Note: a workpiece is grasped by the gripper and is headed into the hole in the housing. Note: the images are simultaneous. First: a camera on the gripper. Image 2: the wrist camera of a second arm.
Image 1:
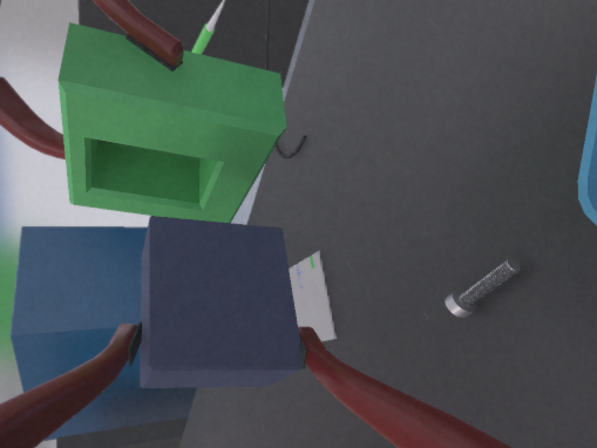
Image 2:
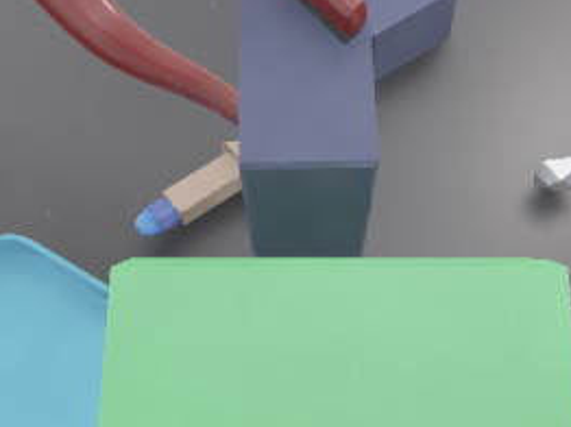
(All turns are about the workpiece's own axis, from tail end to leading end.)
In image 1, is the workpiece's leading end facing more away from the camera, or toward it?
away
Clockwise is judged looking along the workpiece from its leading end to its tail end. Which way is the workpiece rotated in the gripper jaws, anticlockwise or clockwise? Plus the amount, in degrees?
13.5 deg anticlockwise
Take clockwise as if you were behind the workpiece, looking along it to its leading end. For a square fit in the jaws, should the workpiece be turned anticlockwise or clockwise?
anticlockwise
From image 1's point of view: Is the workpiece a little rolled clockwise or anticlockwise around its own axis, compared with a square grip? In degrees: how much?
13.5 deg clockwise
